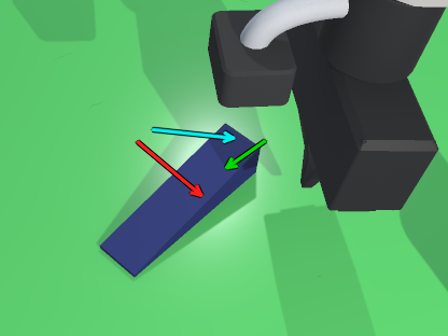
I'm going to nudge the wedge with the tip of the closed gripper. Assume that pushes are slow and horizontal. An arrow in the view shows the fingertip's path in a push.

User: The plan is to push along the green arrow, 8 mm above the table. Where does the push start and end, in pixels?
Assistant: From [264, 141] to [226, 167]

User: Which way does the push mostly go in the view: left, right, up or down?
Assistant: left

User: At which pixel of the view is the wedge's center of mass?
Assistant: [197, 187]

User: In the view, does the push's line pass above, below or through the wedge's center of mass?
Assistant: Through it

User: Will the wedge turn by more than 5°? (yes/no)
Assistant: no
